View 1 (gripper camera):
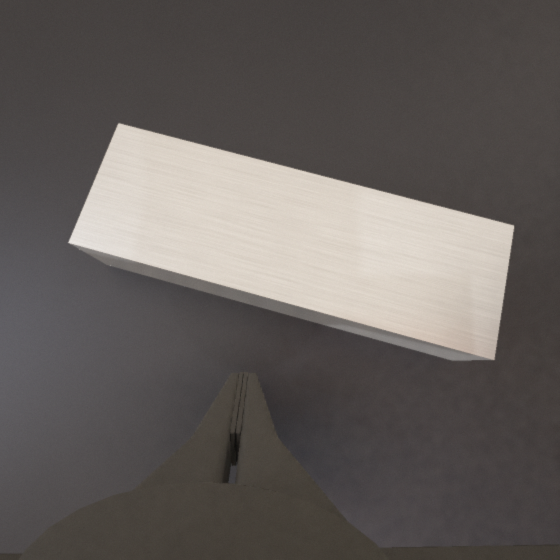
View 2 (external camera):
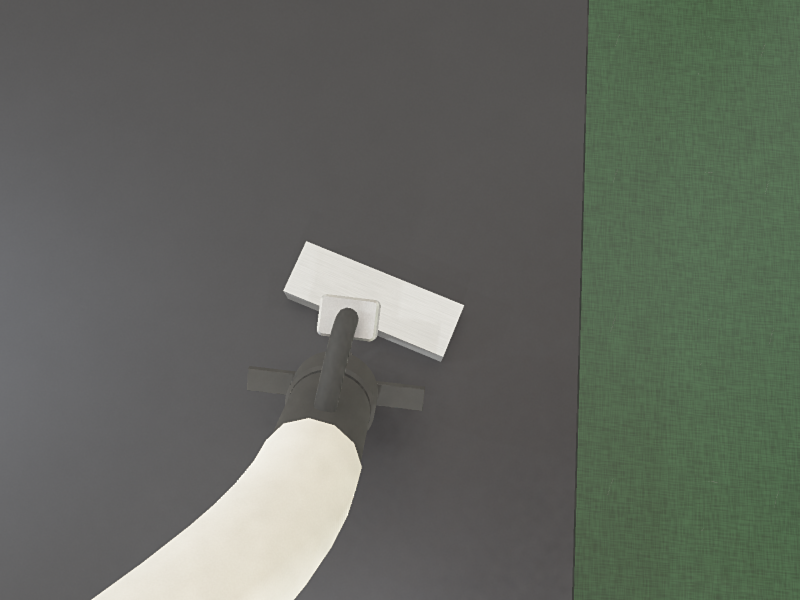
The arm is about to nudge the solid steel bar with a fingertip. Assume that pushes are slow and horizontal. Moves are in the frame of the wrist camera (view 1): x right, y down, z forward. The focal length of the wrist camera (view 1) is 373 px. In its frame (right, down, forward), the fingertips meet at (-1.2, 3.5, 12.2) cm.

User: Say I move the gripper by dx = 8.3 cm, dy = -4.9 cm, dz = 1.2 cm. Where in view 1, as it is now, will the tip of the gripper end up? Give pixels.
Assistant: (480, 238)

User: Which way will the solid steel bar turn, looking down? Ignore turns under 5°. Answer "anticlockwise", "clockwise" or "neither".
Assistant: anticlockwise
